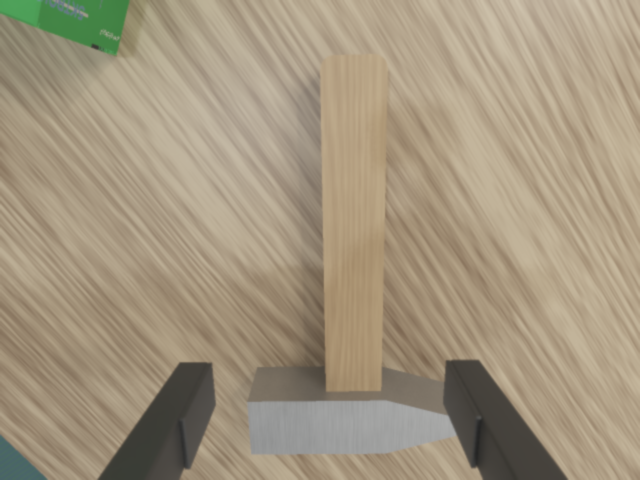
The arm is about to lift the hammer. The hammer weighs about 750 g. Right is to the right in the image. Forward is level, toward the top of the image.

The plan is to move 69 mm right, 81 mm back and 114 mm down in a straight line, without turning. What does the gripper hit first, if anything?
The hammer
